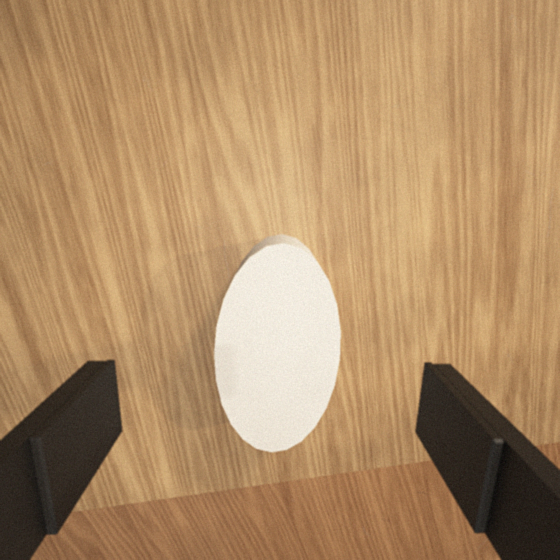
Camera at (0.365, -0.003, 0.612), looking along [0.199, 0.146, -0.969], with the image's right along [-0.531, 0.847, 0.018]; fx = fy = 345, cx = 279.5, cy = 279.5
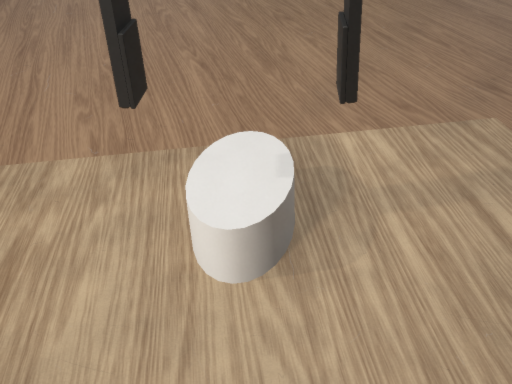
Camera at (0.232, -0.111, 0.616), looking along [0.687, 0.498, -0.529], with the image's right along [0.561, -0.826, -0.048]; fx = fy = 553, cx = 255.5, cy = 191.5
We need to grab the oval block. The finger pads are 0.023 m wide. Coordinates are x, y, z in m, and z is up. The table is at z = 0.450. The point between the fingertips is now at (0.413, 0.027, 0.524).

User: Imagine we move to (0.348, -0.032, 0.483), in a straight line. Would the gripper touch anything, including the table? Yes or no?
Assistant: No

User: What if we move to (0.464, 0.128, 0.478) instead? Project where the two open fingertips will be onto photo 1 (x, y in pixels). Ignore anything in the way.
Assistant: (304, 516) and (478, 516)

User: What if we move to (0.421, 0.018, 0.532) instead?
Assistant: (64, 420) and (388, 421)

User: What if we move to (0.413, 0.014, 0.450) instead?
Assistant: (161, 296) and (337, 299)

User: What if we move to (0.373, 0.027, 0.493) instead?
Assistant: (208, 257) and (452, 261)
